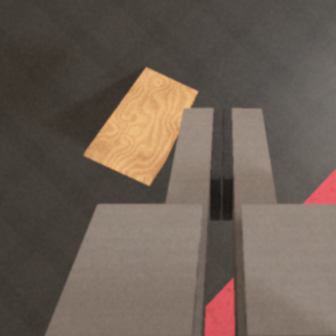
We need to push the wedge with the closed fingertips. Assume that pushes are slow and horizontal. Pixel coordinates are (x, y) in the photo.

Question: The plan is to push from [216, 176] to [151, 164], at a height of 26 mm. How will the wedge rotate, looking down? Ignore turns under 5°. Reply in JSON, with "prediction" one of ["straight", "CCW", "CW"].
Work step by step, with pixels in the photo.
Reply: In the photo, it goes mostly left.
The center of mass is at [145, 128]. Projected to the push's height, it's at [141, 131].
The push's line passes below the center of mass.
Pushing left, below the center of mass, turns it clockwise.
Answer: {"prediction": "CW"}
